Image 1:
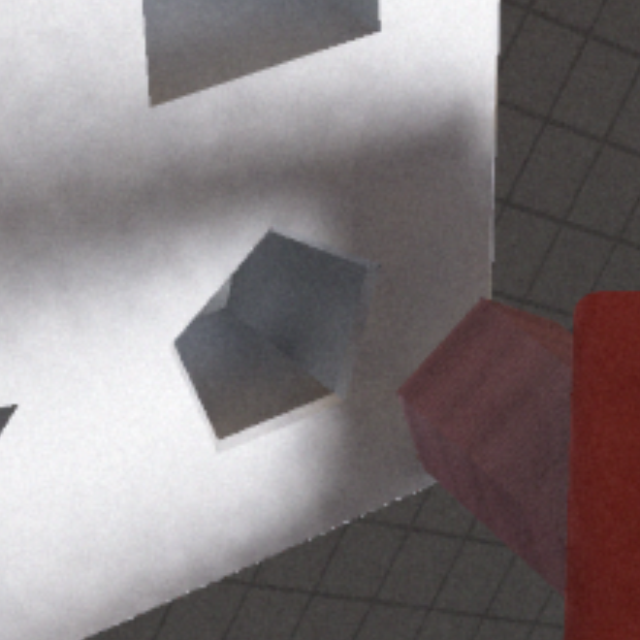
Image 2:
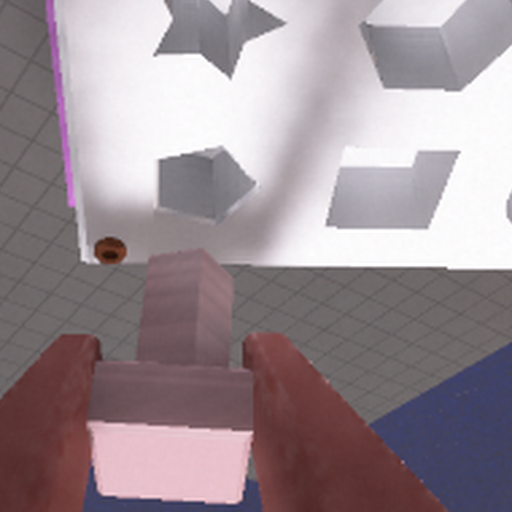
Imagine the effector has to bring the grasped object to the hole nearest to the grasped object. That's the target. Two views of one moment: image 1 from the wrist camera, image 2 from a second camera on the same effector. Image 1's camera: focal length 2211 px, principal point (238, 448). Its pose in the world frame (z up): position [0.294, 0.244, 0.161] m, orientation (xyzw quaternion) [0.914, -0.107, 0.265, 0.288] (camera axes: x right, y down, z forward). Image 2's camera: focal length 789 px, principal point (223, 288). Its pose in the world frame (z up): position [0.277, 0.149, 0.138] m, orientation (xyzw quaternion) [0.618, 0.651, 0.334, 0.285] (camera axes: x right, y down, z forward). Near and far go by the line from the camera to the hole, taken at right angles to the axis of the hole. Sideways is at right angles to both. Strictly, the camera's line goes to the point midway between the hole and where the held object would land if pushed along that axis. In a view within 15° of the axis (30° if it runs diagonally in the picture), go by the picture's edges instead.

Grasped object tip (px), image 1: (476, 381)
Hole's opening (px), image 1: (278, 339)
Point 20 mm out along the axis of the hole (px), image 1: (445, 470)
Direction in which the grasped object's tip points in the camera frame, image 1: [-0.54, -0.54, 0.64]
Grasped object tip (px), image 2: (187, 275)
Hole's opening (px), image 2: (202, 187)
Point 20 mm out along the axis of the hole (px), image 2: (205, 283)
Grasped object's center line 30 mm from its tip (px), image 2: (171, 440)
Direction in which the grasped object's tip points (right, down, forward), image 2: [0.04, -0.78, 0.62]
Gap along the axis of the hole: 10 mm
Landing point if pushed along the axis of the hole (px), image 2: (186, 228)
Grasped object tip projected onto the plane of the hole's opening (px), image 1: (390, 320)
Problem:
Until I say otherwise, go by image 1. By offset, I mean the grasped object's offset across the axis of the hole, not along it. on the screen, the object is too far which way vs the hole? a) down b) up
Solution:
b
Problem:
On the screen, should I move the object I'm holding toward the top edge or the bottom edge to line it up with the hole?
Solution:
bottom
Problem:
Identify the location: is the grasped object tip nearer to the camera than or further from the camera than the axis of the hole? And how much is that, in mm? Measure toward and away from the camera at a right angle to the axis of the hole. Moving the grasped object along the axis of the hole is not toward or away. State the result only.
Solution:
Further, 8 mm
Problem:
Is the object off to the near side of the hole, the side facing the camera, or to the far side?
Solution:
far
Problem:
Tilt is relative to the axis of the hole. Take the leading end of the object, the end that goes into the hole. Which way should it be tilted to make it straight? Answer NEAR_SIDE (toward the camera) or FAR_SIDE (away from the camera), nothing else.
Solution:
FAR_SIDE
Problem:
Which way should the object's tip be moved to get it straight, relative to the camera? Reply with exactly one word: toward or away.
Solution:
away
